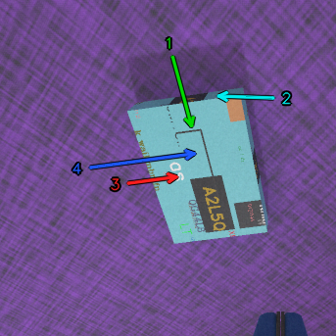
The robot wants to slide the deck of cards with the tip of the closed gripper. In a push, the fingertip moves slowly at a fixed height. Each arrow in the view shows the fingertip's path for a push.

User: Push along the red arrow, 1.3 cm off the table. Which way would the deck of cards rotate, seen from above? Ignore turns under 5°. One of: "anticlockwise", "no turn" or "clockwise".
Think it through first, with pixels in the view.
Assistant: The push goes from [128, 183] to [176, 176].
In the view, it goes mostly right.
The center of mass is at [206, 171].
The push's line passes through the center of mass.
Pushing right, through the center of mass, slides it with almost no turn.
Answer: no turn
